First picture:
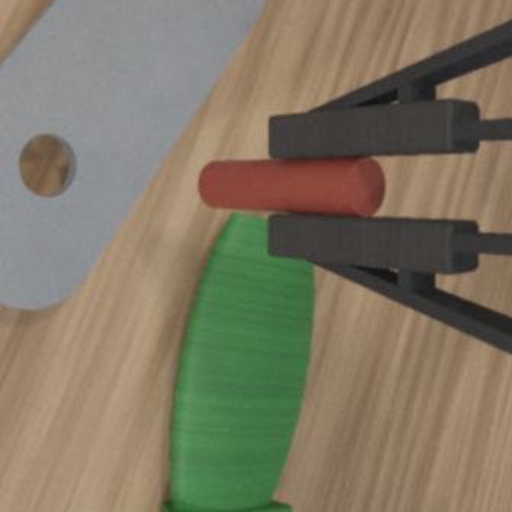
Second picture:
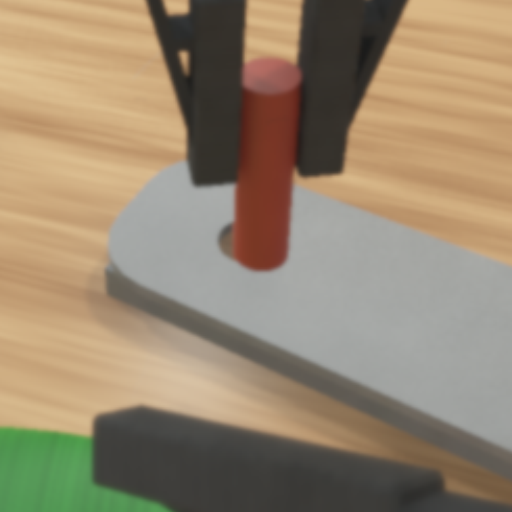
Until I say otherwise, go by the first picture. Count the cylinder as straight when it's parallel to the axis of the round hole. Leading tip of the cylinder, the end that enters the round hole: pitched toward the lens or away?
Away

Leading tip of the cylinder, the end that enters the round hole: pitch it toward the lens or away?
Toward the lens

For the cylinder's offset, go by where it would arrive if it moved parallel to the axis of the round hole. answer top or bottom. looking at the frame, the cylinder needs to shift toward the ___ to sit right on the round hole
top

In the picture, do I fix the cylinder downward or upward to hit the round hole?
Fix it upward in the picture.

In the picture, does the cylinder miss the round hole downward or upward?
It misses downward in the picture.

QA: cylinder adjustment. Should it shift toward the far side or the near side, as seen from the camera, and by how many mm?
Near side, 21.2 mm
